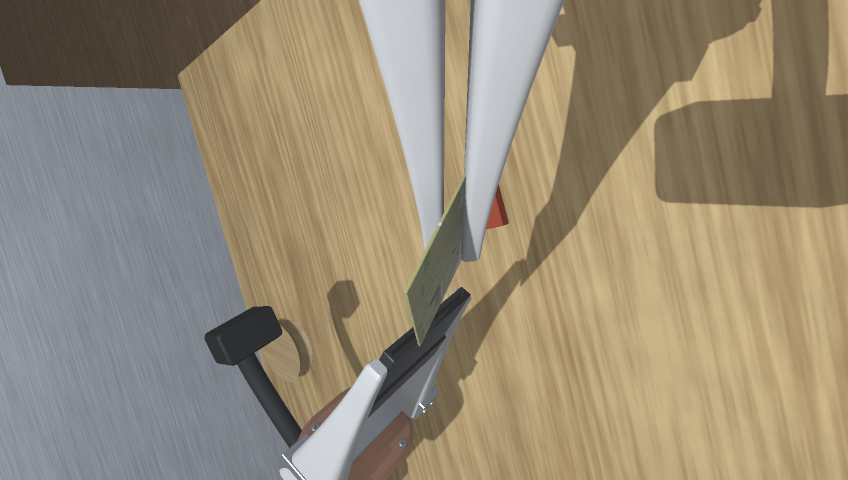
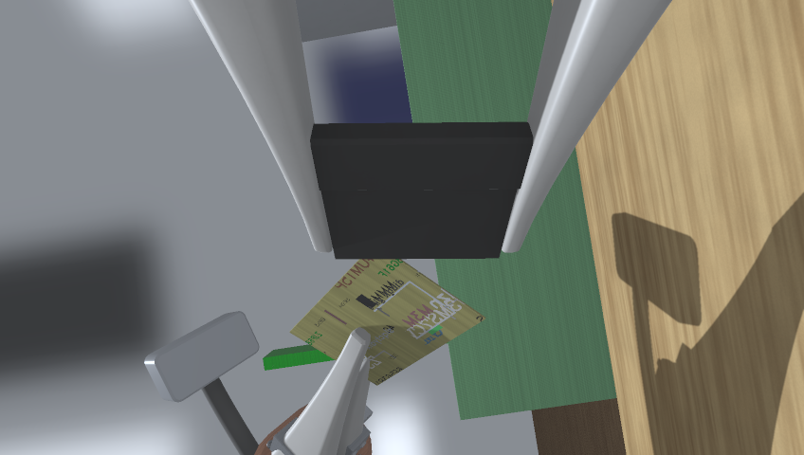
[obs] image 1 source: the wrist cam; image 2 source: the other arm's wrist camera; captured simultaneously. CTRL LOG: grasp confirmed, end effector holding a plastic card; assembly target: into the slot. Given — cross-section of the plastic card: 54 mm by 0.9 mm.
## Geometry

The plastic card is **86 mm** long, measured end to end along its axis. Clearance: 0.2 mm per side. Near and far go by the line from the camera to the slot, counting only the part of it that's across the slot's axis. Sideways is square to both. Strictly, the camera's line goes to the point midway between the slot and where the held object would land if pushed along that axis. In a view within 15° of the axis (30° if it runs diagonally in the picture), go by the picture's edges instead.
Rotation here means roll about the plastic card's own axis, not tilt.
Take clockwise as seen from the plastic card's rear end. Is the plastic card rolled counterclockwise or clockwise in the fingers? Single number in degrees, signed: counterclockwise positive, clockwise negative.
-26
